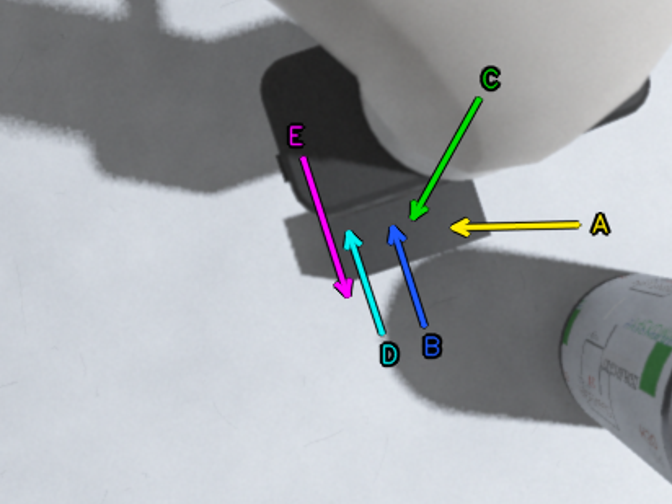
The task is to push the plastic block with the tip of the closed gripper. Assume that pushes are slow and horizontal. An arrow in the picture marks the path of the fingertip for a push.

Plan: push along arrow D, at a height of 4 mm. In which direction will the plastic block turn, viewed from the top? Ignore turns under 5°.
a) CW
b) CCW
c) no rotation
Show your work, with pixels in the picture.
The push goes from (382, 333) to (348, 233).
In the picture, it goes mostly up.
The center of mass is at (403, 230).
The push's line passes left of the center of mass.
Pushing up, left of the center of mass, turns it clockwise.
Answer: a
